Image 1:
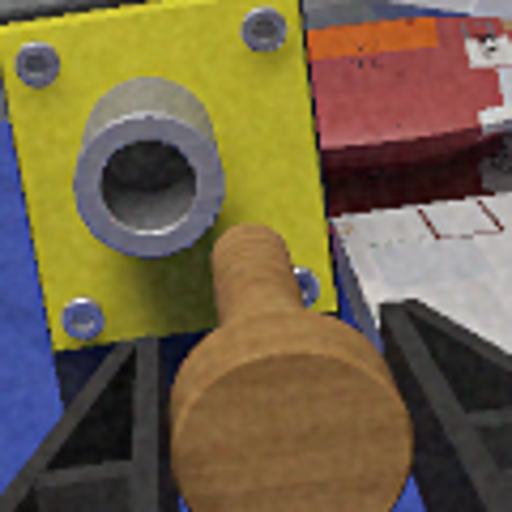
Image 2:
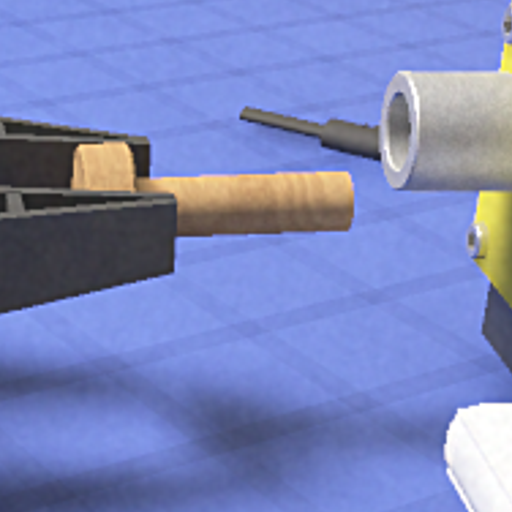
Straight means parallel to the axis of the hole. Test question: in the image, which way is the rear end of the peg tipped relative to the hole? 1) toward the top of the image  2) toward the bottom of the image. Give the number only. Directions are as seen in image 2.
2
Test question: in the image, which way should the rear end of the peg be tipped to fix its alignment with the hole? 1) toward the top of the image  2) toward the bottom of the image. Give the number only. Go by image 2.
1
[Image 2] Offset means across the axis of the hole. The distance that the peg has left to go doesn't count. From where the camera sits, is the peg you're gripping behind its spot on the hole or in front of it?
In front
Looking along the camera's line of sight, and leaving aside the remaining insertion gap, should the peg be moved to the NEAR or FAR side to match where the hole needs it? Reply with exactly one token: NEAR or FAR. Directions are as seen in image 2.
FAR
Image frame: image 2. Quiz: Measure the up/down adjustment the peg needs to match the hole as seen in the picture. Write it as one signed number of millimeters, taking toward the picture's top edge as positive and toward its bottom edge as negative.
+11.1 mm
